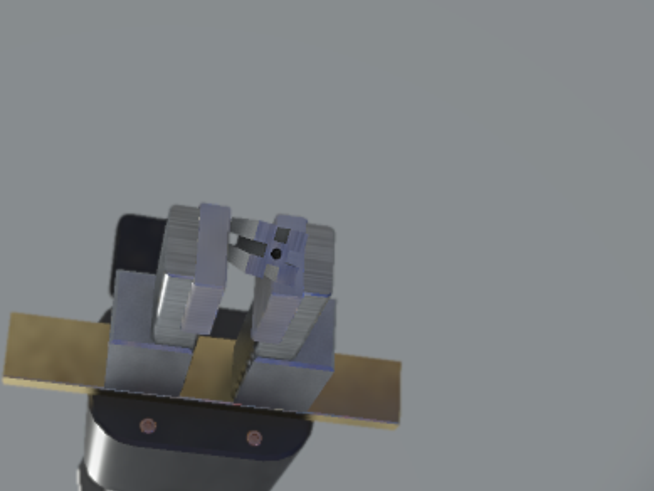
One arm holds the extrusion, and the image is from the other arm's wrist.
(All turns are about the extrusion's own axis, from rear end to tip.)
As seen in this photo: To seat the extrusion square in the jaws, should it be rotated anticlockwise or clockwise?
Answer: Anticlockwise
